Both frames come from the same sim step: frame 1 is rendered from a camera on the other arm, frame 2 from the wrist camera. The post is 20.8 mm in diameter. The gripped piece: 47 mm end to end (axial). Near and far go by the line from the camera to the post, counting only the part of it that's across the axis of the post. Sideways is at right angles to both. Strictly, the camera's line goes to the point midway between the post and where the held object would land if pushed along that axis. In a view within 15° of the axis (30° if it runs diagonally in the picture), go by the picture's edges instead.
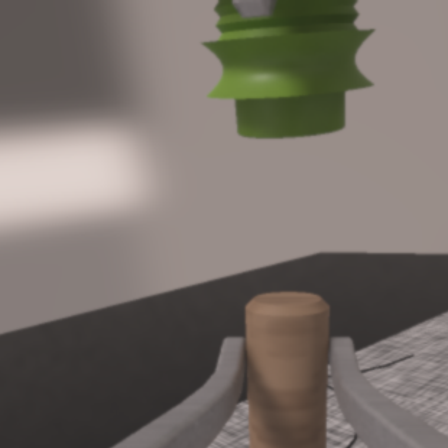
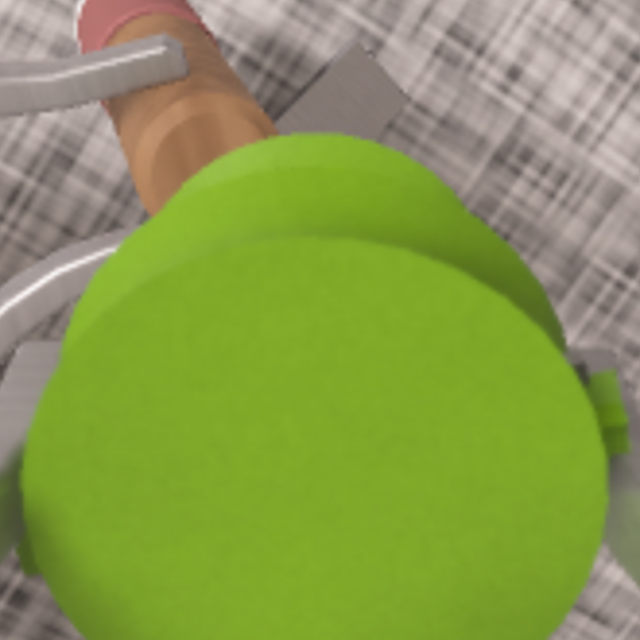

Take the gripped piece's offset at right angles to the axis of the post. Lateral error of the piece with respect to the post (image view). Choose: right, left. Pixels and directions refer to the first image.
Right
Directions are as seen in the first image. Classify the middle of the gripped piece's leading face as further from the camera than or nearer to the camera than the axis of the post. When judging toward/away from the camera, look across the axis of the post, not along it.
further
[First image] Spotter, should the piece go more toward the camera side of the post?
Yes
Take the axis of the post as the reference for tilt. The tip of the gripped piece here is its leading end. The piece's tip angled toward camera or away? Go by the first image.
away
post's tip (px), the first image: [287, 298]
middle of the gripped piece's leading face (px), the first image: [291, 130]
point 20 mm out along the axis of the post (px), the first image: [287, 214]
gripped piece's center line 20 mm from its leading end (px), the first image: [287, 29]
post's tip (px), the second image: [213, 173]
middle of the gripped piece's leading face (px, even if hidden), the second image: [314, 276]
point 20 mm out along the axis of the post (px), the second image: [240, 223]
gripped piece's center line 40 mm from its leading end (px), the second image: [311, 461]
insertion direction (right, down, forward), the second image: [-0.18, -0.43, 0.89]
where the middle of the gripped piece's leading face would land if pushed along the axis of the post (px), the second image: [248, 169]
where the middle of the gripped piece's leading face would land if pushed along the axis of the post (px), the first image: [291, 294]
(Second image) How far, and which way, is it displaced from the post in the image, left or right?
4 mm right
